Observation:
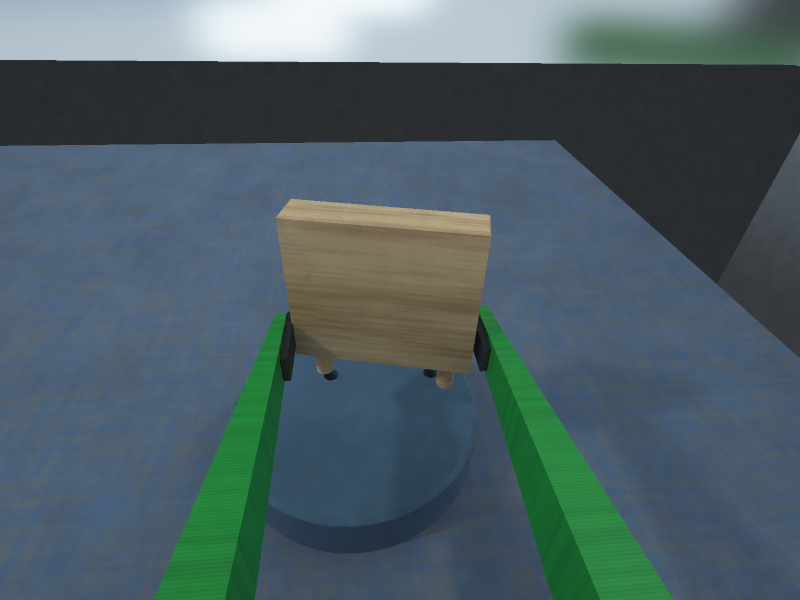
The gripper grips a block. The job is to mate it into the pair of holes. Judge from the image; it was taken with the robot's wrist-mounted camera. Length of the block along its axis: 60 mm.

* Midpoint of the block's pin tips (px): (384, 376)
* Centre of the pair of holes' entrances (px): (381, 373)
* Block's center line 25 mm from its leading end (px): (384, 318)
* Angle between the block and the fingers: 90°
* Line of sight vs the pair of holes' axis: 43°
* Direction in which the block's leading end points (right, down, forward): [-0.02, 0.81, 0.58]
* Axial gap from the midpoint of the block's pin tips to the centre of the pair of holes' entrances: 23.6 mm
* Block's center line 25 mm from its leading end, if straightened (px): (384, 319)
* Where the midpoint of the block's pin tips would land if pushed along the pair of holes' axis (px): (383, 420)
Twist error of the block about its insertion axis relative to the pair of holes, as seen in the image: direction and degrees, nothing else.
clockwise 11°
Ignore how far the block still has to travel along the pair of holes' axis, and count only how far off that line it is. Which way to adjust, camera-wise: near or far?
Far.
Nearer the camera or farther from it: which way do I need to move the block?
Farther from it.
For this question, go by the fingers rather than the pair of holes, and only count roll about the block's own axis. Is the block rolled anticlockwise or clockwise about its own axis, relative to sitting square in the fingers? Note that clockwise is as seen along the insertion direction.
Clockwise
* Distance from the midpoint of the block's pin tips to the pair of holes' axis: 23.1 mm
